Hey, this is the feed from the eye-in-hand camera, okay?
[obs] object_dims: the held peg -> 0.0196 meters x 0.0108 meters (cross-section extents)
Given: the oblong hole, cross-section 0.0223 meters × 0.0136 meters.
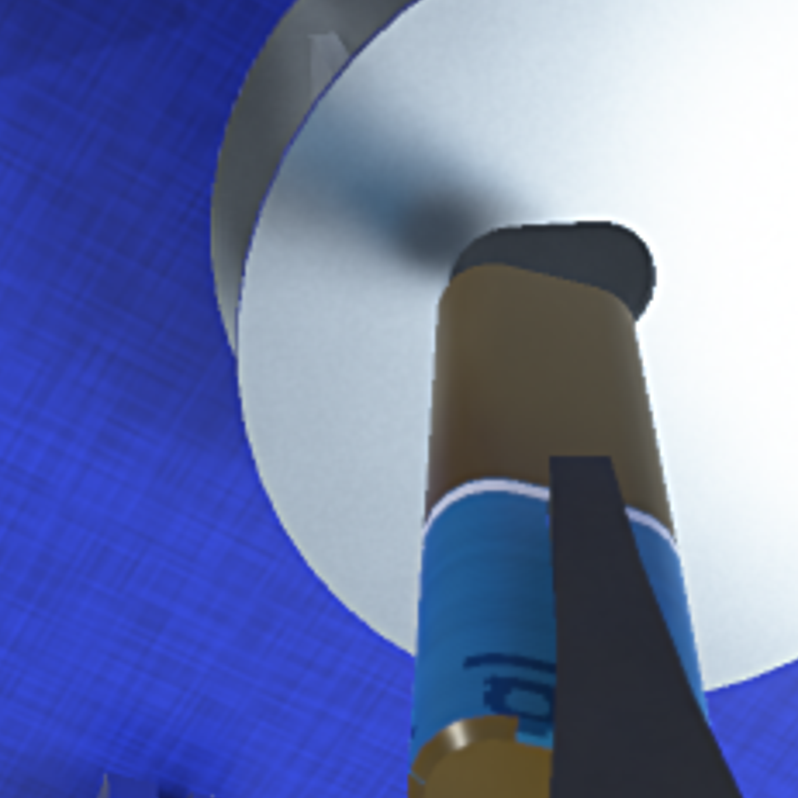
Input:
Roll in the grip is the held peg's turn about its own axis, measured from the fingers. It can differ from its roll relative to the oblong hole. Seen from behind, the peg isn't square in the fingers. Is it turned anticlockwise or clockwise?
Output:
clockwise

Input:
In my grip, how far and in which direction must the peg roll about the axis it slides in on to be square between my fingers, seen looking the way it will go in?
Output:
15° counterclockwise

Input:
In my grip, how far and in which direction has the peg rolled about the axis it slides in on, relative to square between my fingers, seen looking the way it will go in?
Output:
15° clockwise

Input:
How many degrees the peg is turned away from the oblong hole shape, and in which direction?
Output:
15° clockwise

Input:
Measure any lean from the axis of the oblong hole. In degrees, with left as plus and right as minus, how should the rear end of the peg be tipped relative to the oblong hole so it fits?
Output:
-12°

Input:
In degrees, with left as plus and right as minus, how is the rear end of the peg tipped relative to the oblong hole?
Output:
+12°

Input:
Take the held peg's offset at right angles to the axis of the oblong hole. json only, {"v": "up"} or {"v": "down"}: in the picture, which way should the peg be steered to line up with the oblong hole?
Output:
{"v": "down"}

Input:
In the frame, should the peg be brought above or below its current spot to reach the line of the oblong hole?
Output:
Below

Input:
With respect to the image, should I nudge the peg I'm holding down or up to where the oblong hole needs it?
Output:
down

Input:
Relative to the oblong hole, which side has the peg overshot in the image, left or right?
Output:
Left

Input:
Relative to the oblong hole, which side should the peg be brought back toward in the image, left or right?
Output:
Right

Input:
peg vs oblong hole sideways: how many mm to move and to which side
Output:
5 mm, right
